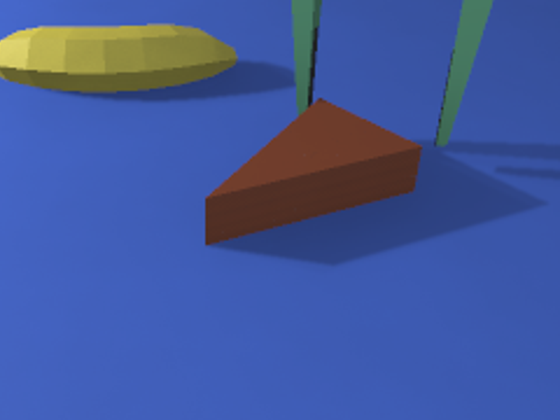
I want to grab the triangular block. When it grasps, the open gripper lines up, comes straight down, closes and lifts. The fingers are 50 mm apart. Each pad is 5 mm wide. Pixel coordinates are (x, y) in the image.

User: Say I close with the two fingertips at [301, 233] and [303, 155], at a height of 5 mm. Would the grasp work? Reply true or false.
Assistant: false
